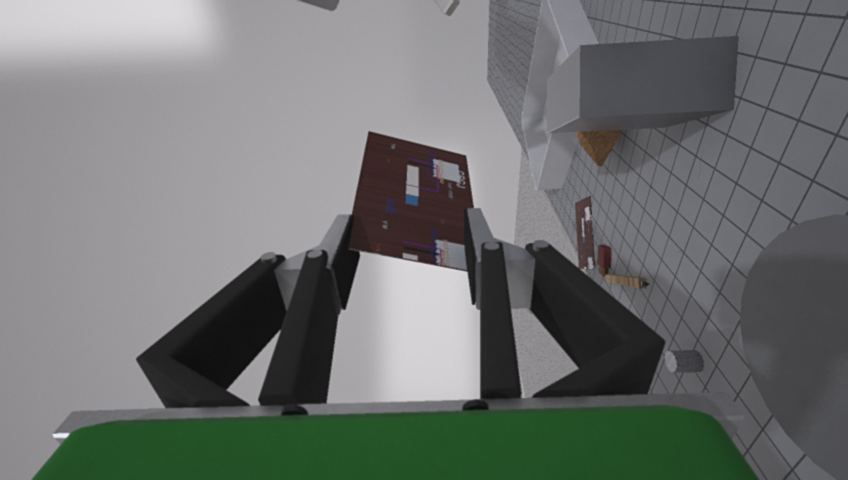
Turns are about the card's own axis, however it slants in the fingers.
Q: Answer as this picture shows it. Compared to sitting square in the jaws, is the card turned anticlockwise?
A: No
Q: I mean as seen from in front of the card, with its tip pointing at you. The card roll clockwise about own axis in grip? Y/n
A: No
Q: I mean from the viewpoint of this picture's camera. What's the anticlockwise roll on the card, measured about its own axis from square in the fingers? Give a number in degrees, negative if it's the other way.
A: -19.3
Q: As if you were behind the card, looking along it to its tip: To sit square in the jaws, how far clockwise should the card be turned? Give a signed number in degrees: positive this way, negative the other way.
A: -19.3
